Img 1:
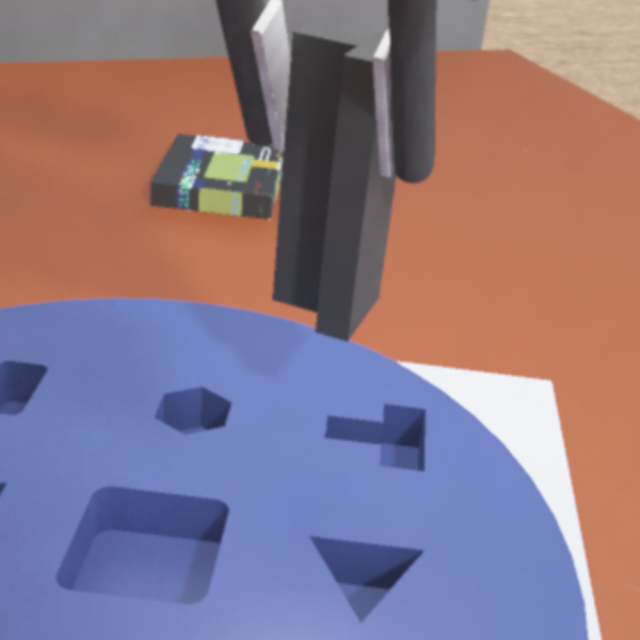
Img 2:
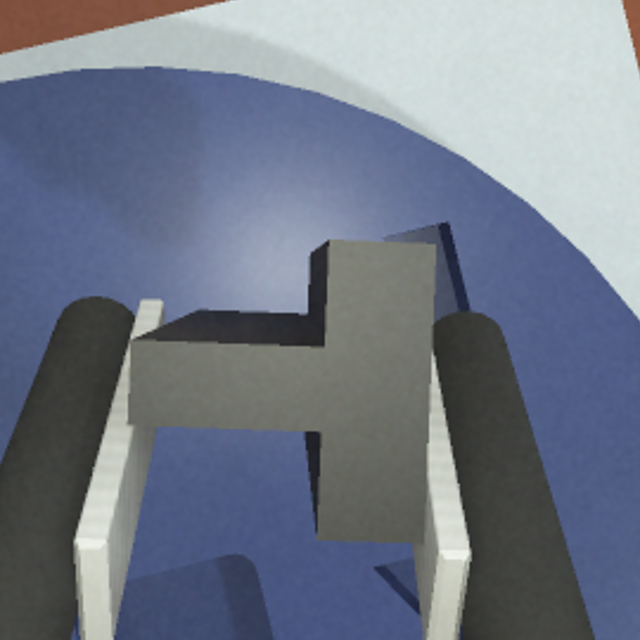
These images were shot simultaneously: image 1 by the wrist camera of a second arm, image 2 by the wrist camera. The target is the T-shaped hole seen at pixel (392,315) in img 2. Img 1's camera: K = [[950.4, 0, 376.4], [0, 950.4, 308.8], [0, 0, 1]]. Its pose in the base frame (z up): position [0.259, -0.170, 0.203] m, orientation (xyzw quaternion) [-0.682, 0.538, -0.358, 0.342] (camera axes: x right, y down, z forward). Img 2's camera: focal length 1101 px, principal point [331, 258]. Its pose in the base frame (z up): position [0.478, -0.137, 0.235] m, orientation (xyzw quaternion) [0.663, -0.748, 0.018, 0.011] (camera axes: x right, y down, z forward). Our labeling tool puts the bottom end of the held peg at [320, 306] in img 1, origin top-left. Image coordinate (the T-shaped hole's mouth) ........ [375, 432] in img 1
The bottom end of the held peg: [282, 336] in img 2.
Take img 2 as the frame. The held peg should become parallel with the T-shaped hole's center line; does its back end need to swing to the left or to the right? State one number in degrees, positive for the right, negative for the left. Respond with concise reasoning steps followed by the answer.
Tip at [282, 336]
50 mm back along its center line: [281, 366]
If it were straight, that would be at [280, 366]
The difference has a component of 1.2 px to the right
At about 10.12 px/mm, that's 1.2 / 10.12 = 0.1 mm
Its back end leans asin(0.1 / 50) = 0° that way
Answer: 0

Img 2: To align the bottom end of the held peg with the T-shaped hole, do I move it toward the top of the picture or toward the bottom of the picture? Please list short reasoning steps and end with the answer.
Tip at [282, 336], T-shaped hole at [392, 315]
Gap along the axis ≈ 36.2 mm
Pushed straight in, it lands at [283, 324]
Its miss has a component of 8.6 px toward the bottom of the picture
Scale that way ≈ 5.64 px/mm
Offset = 8.6 / 5.64 = 1.5 mm
Answer: up

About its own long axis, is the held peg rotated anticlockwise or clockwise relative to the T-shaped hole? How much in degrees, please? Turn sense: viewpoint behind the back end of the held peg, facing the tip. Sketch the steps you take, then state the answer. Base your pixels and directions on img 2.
Across its tip, its midline runs from [198, 333] to [366, 339]
Matched to the T-shaped hole, that would run from [200, 357] to [364, 316]
So it's rolled about 16° clockwise
Answer: 16° clockwise
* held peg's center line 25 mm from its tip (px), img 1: [329, 220]
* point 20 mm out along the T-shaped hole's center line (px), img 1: [384, 373]
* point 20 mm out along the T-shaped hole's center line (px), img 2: [403, 320]
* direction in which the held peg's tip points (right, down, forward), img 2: [-0.04, 0.01, 1.00]
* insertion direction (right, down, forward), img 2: [-0.04, 0.01, 1.00]
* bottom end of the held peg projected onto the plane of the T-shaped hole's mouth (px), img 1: [308, 417]
